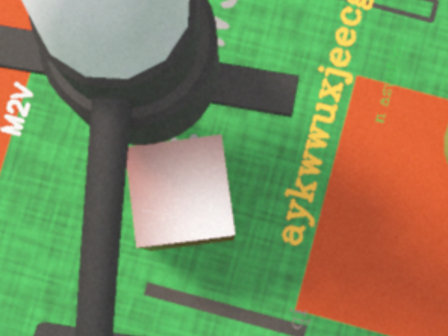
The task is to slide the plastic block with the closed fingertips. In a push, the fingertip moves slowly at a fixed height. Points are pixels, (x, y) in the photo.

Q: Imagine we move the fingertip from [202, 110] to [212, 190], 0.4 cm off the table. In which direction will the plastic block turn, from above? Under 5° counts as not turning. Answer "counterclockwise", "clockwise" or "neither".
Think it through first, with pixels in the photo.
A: In the photo, it goes mostly down.
The center of mass is at [183, 196]. Projected to the push's height, it's at [186, 201].
The push's line passes right of the center of mass.
Pushing down, right of the center of mass, turns it clockwise.
Answer: clockwise
